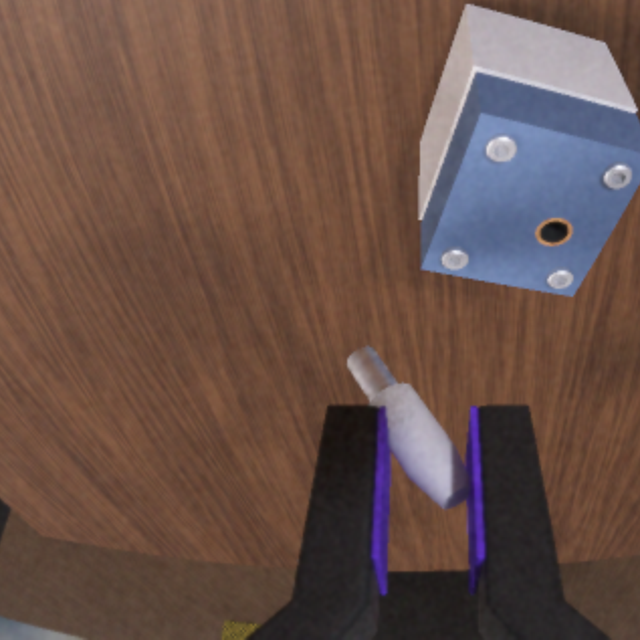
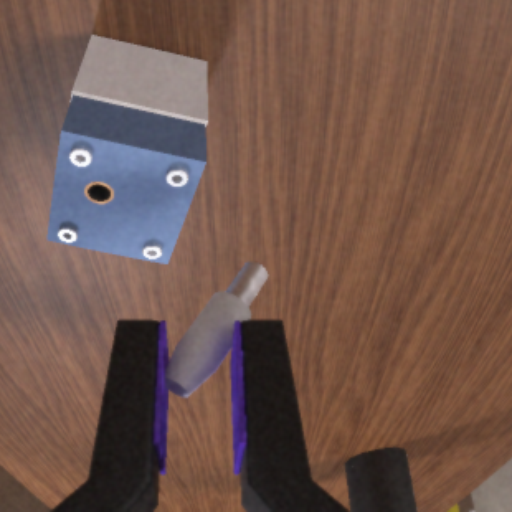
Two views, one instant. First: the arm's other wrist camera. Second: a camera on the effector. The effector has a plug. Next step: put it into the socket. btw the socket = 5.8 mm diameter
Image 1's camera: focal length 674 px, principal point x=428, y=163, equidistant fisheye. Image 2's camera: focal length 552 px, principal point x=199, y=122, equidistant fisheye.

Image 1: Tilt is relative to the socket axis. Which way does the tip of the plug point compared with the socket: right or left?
Left
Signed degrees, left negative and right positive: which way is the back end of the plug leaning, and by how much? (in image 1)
+31°
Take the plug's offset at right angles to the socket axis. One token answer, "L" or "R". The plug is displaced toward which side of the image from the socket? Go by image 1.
L
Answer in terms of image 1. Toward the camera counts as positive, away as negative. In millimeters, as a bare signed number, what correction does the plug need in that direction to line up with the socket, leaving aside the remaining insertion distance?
1.5
